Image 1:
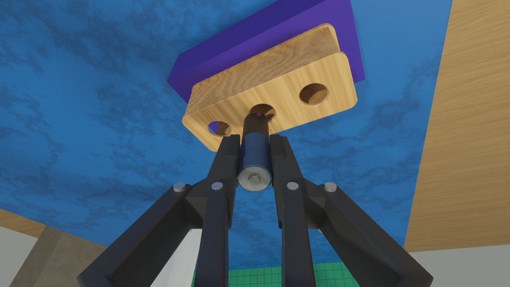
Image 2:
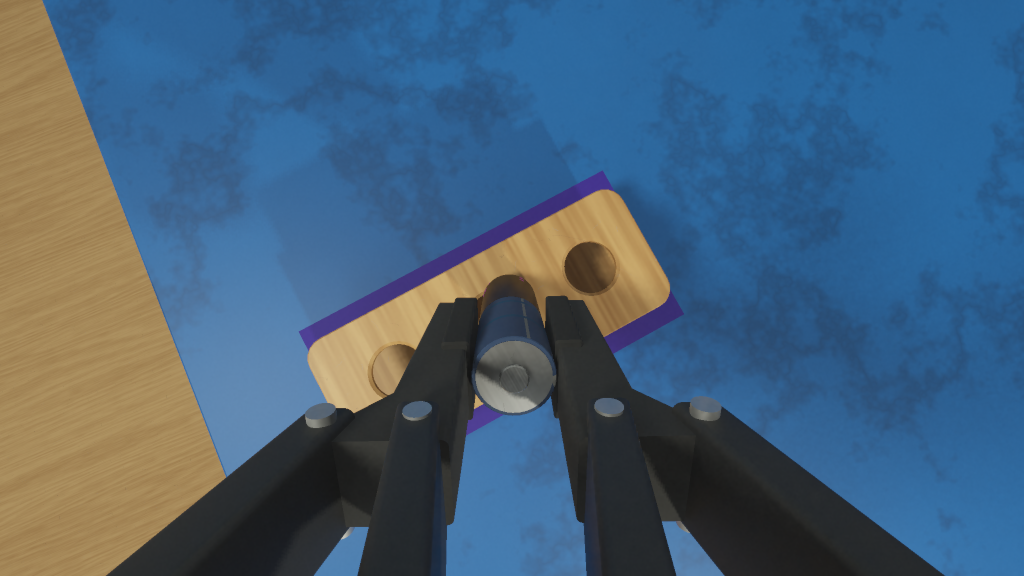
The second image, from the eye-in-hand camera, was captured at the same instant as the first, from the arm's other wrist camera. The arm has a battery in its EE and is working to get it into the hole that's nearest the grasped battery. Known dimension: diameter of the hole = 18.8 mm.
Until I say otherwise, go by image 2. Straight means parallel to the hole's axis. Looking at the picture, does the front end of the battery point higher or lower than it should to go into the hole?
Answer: higher
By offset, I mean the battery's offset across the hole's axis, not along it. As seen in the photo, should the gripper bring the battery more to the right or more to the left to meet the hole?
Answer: It should bring it more to the left.
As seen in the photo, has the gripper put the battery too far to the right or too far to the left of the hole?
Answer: It has put it too far to the right.
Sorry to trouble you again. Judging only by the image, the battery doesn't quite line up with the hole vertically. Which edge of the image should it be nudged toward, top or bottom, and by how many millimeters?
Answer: Bottom, 6 mm
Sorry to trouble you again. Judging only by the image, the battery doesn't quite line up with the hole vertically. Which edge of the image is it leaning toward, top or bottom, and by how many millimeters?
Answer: Top, 6 mm
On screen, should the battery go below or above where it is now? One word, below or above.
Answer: below
